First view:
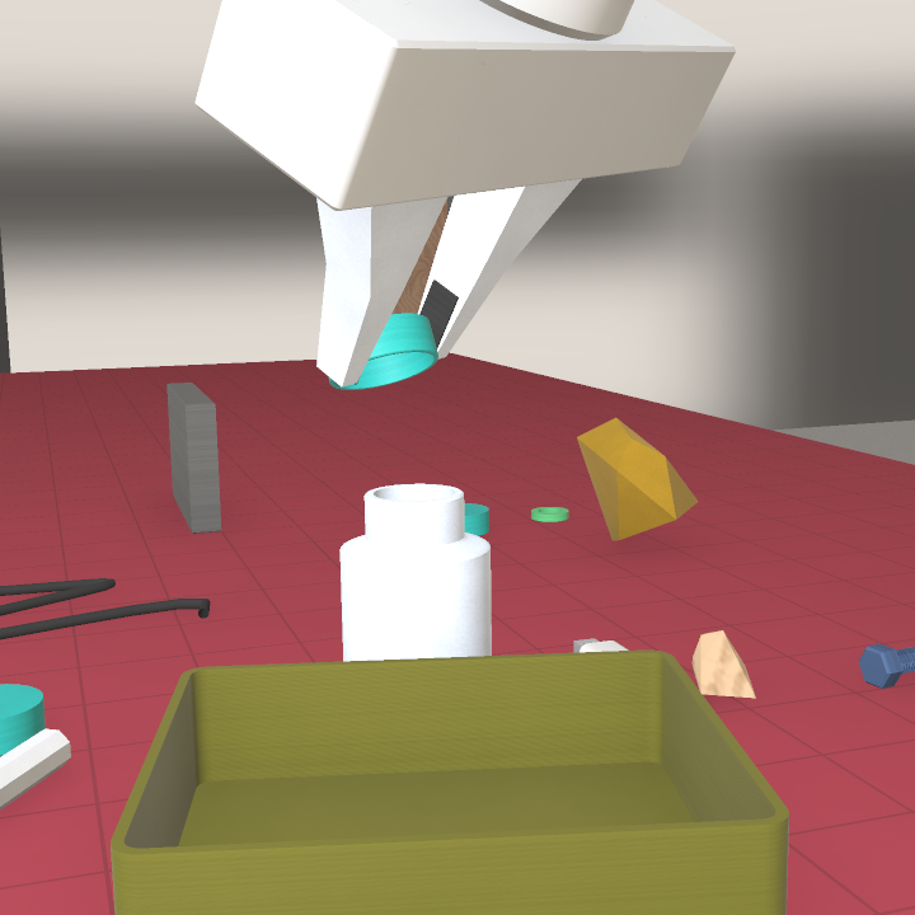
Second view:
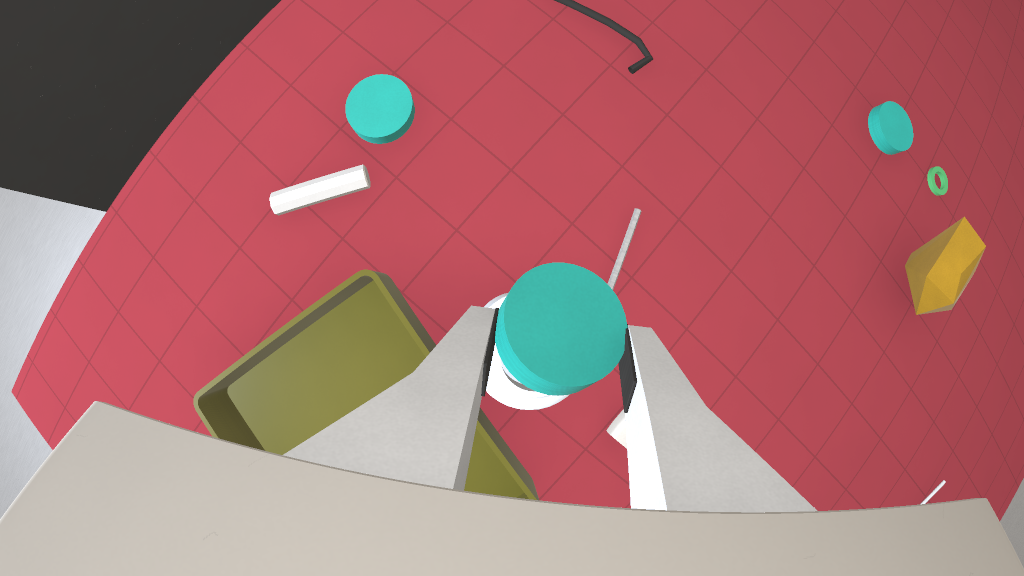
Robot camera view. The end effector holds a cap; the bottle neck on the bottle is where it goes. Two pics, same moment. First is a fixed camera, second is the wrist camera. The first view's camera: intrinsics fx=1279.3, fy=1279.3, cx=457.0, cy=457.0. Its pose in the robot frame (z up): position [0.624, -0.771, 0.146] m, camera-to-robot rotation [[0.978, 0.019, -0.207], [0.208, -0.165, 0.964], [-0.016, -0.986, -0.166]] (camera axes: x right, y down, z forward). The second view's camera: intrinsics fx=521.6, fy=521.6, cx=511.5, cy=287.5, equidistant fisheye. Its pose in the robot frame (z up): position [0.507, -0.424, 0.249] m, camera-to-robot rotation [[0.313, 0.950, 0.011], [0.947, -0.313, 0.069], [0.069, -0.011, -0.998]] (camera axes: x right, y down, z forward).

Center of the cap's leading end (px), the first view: (384, 370)
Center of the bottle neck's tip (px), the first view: (414, 492)
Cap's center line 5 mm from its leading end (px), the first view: (380, 355)
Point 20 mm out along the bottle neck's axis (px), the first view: (412, 425)
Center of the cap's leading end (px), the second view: (553, 335)
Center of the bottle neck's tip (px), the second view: (535, 356)
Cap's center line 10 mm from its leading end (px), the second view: (566, 323)
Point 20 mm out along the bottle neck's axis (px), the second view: (543, 364)
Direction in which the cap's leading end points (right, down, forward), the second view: [-0.24, 0.39, 0.89]
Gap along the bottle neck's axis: 36 mm
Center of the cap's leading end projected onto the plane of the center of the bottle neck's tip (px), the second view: (538, 327)
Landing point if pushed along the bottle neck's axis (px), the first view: (387, 489)
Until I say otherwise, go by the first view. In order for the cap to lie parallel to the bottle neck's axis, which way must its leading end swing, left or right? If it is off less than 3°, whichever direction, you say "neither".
Left
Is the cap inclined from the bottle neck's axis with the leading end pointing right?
Yes
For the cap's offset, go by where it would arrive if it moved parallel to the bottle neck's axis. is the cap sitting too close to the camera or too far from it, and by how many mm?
too far from the camera, 6 mm
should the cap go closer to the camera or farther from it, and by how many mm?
closer to the camera, 6 mm
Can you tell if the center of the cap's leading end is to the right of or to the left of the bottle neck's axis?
Left
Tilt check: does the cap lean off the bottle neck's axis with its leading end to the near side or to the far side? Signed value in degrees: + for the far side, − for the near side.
-21
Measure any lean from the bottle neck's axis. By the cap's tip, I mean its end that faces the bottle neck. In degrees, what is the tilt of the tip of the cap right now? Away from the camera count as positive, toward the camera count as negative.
-21°
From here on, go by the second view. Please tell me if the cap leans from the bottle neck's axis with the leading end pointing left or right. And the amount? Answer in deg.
Left, 10°
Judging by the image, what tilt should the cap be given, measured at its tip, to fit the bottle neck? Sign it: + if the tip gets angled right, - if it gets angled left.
10°
